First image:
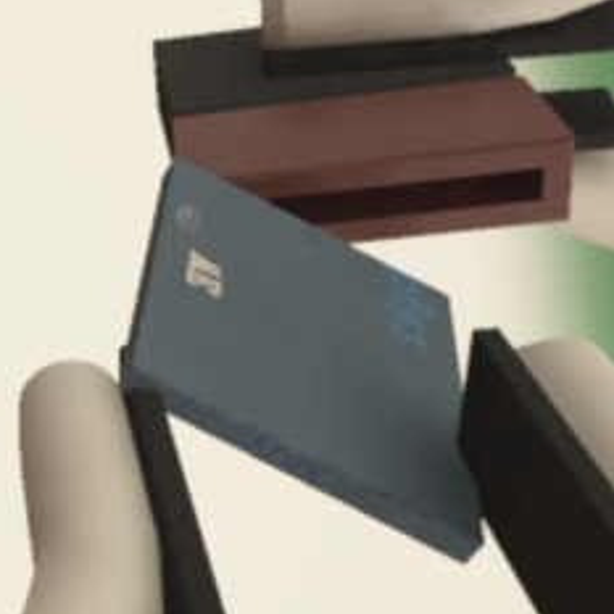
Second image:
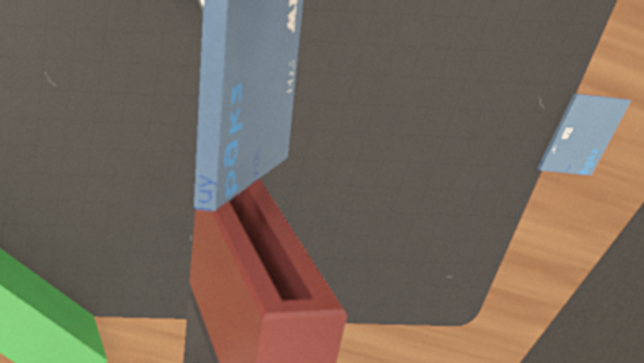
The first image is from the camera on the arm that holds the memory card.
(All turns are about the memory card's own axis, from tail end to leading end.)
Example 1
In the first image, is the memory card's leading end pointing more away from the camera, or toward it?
away

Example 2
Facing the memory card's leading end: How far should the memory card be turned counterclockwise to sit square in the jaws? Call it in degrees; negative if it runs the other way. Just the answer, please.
-27
